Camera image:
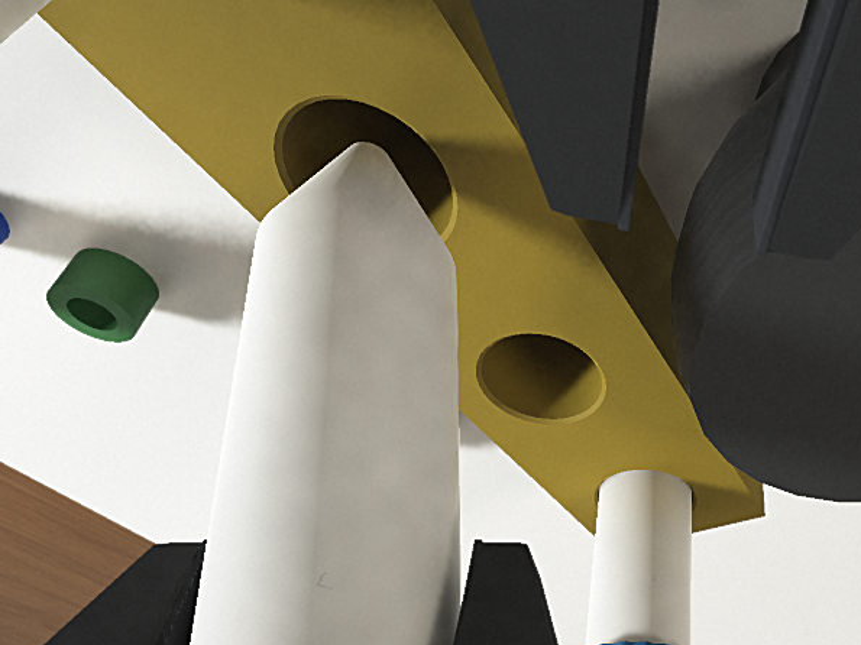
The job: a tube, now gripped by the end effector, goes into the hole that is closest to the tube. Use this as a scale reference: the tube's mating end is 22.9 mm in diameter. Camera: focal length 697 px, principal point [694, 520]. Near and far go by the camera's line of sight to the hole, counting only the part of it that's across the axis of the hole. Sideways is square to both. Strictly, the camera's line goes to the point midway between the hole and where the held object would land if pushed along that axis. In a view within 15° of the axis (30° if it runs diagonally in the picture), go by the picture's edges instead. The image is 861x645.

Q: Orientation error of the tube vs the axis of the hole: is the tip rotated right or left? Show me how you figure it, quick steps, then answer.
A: Tip at [369, 161]
50 mm back along its center line: [348, 468]
If it were straight, that would be at [242, 438]
The difference has a component of 109.3 px right
At about 11.0 px/mm, that's 109.3 / 11.0 = 9.9 mm
Its rear end leans asin(9.9 / 50) = 11° that way, so its tip points left
=> Left
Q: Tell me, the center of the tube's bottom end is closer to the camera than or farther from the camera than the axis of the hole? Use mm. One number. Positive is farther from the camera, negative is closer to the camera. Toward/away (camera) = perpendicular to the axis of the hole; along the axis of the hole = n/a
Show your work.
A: Tip at [369, 161], hole at [369, 185]
Gap along the axis ≈ 3.3 mm
Pushed straight in, it lands at [375, 147]
Its miss has a component of 35.4 px closer to the camera
Scale that way ≈ 5.65 px/mm
Offset = 35.4 / 5.65 = 6.3 mm
=> -6.3
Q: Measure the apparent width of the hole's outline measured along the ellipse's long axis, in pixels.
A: 190 px
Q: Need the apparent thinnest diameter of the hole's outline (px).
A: 127 px
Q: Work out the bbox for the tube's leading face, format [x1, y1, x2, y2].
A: [346, 142, 391, 178]
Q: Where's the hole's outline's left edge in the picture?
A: [282, 134]
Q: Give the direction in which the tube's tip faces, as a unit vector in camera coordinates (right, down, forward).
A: [-0.16, -0.89, 0.43]
